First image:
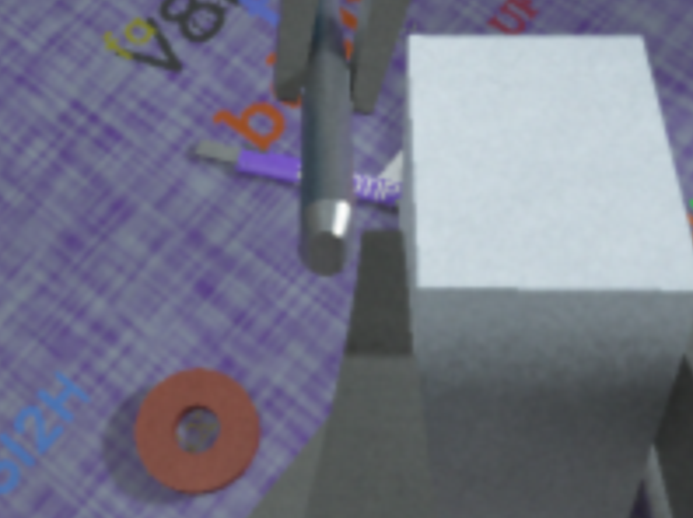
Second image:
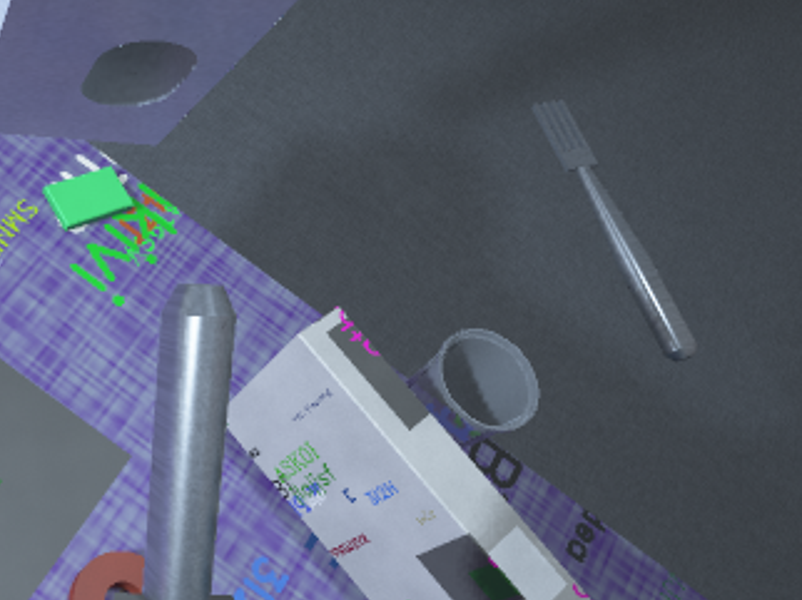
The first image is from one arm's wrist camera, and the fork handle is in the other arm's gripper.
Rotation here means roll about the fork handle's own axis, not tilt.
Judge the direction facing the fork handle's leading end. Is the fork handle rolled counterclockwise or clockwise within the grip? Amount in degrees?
Counterclockwise, 9 degrees
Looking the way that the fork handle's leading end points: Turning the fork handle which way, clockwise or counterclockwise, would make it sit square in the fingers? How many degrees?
Counterclockwise, 9 degrees
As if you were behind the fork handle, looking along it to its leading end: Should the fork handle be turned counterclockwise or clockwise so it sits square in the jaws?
Counterclockwise
